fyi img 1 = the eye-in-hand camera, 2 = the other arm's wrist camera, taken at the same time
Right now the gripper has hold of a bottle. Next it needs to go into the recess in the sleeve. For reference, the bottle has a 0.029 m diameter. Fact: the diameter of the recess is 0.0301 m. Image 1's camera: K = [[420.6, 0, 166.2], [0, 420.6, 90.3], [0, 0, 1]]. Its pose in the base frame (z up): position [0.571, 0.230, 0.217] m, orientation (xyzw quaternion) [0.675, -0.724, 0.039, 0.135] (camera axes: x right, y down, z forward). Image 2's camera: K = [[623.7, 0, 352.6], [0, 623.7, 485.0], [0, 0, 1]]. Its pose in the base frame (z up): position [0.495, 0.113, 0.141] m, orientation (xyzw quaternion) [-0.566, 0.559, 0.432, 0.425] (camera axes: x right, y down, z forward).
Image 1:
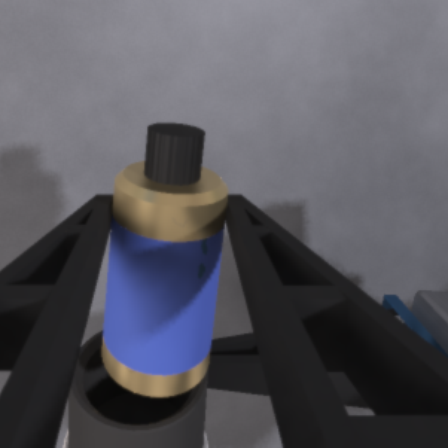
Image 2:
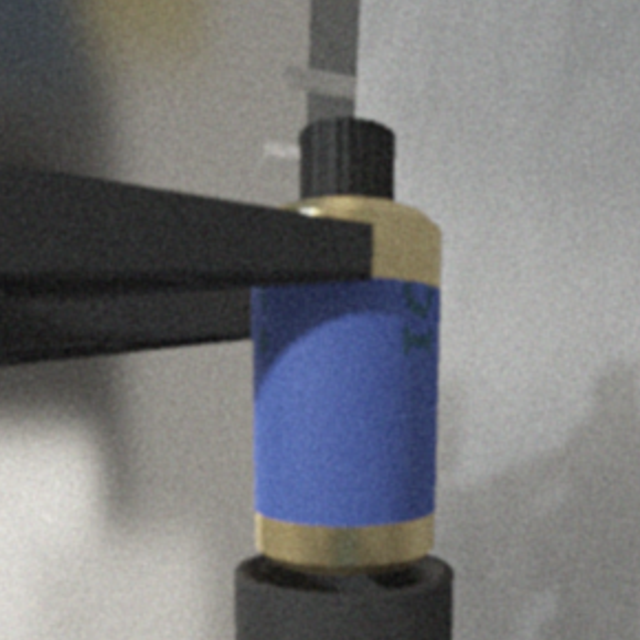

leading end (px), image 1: (155, 357)
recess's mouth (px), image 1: (138, 367)
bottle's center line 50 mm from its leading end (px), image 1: (171, 181)
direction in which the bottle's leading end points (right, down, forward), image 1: [-0.09, 0.99, 0.14]
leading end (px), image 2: (345, 553)
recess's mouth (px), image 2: (344, 565)
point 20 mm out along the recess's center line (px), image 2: (344, 449)
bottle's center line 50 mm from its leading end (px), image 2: (346, 234)
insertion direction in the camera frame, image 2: [0.00, 0.99, 0.11]
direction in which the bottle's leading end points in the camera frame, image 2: [-0.01, 0.99, 0.15]
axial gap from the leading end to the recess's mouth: 3.1 mm
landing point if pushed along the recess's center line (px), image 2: (345, 571)
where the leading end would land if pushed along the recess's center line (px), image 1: (154, 367)
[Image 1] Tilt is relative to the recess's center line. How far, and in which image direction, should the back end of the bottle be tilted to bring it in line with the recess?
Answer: 3° to the left
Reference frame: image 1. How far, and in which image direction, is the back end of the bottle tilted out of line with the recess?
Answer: 3° to the right
